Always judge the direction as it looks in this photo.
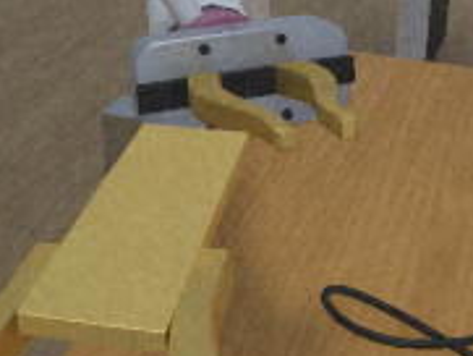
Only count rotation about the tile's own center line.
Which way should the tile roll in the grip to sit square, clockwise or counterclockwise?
counterclockwise
